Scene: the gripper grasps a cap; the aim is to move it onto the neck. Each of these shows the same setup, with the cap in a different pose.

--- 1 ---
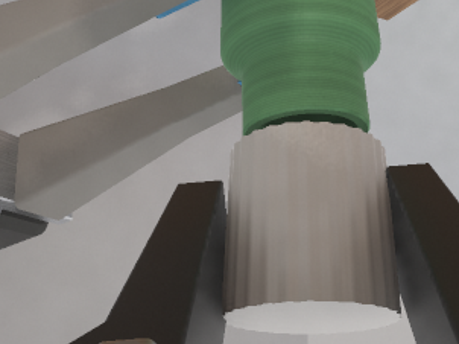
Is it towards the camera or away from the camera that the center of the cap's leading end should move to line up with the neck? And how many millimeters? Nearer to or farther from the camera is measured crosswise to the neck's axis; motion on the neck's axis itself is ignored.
2 mm towards
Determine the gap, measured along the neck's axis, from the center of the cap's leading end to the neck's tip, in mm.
4

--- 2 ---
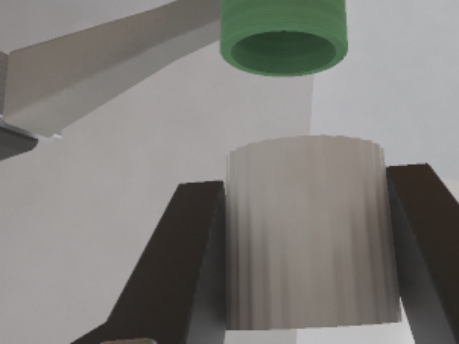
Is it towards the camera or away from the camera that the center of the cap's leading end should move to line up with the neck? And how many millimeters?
7 mm towards
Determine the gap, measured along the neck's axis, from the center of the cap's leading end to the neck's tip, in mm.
19

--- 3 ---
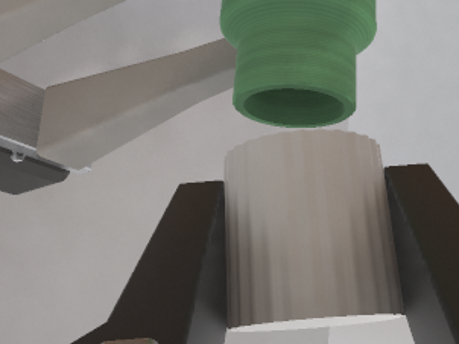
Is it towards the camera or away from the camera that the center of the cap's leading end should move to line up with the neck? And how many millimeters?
1 mm away
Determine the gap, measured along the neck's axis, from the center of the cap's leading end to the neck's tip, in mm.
10

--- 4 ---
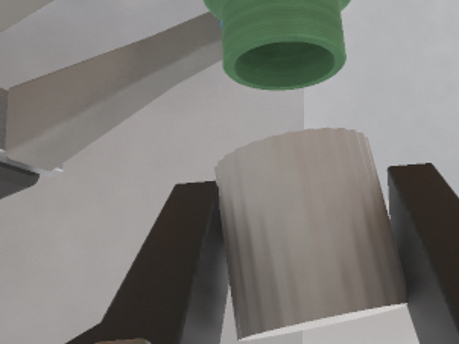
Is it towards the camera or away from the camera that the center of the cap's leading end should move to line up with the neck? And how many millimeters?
3 mm towards
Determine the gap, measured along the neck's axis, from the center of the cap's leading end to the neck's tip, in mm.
18

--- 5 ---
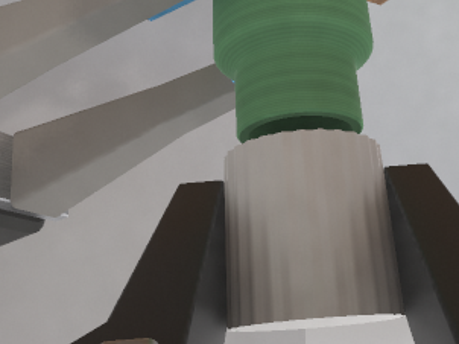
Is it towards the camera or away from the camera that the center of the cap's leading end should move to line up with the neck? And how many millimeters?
0 mm
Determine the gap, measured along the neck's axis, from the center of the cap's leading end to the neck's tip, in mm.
4
